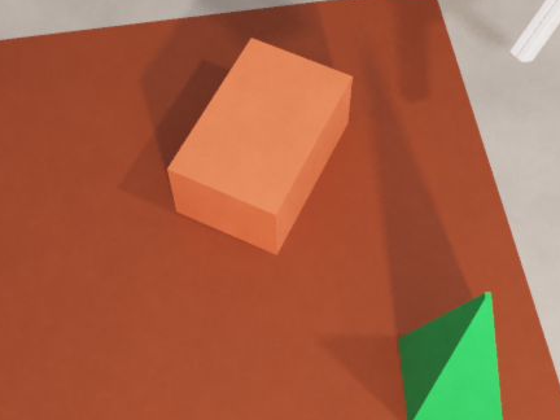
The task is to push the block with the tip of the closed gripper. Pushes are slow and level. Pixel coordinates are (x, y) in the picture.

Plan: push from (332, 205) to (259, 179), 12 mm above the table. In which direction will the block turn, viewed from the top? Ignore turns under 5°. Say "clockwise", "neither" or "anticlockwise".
clockwise

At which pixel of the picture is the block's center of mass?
(263, 144)

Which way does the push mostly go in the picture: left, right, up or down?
left
